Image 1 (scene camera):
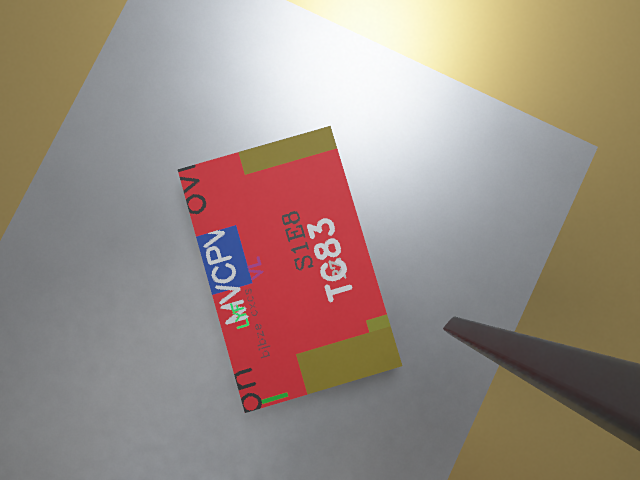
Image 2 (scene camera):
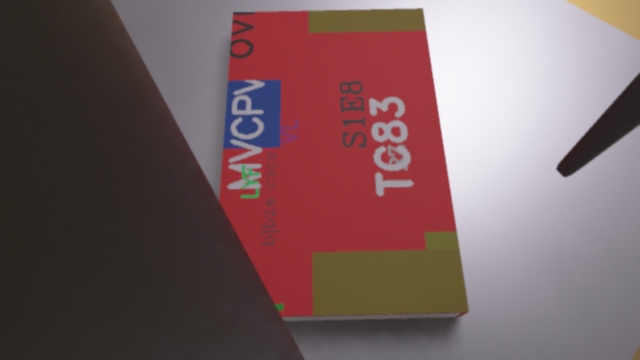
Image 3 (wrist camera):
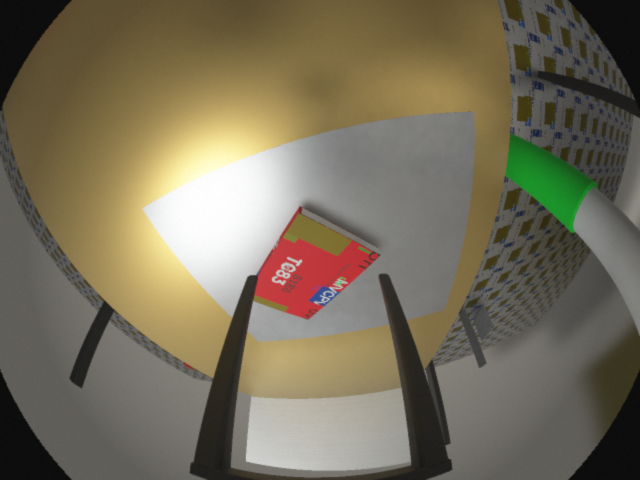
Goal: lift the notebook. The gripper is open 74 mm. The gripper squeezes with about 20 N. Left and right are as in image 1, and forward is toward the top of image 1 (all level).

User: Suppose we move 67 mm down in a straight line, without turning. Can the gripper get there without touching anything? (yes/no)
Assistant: no
